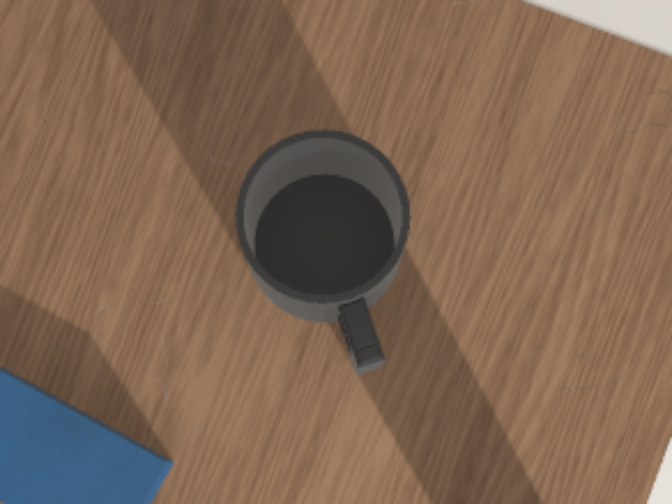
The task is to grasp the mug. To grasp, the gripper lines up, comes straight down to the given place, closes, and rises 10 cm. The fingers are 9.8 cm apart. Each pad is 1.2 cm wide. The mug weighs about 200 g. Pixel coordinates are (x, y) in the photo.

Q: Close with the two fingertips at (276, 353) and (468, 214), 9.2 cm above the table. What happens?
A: The fingers miss it, and close on air.
